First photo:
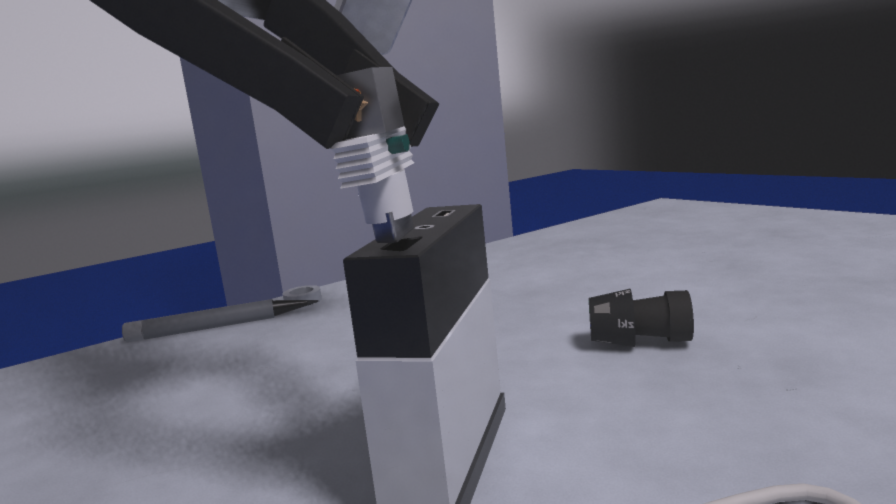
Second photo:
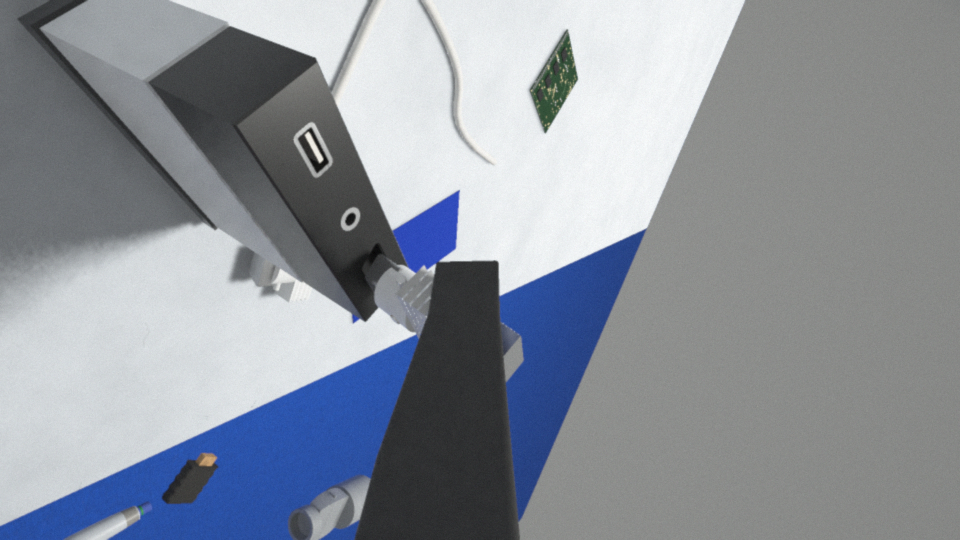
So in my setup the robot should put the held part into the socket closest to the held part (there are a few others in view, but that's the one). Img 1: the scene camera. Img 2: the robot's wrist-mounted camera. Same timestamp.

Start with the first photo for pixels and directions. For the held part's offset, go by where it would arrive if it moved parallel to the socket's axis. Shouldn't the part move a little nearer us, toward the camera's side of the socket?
Yes

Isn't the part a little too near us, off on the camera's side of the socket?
No

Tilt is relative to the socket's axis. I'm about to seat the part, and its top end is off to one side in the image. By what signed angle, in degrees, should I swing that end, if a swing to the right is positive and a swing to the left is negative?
5°

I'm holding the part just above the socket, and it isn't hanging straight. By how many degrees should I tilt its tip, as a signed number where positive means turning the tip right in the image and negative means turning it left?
-5°

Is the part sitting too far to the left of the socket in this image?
Yes

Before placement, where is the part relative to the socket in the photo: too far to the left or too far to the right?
It's too far to the left.

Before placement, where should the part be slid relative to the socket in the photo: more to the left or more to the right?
It should be slid more to the right.
